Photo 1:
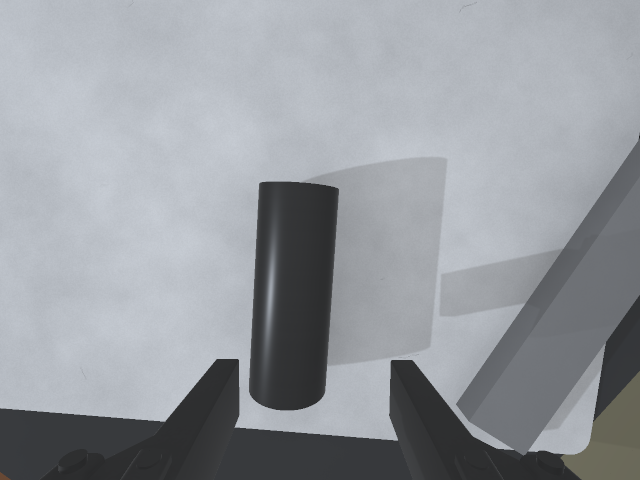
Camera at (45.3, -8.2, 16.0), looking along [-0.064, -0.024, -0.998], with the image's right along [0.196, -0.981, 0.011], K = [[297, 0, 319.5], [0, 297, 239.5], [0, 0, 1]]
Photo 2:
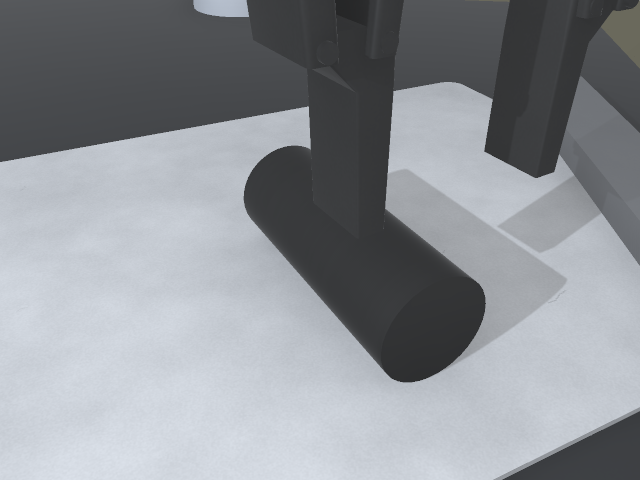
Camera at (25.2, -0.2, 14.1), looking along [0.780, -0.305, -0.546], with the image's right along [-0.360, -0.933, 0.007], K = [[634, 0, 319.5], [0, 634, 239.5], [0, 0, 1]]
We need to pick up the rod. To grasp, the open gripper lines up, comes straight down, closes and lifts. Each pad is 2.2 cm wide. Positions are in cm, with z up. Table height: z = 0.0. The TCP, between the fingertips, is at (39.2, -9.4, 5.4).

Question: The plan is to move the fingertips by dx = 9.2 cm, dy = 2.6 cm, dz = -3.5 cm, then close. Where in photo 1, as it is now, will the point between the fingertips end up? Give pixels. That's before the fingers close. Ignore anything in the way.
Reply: (299, 149)

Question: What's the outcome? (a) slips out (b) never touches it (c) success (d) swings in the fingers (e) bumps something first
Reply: b
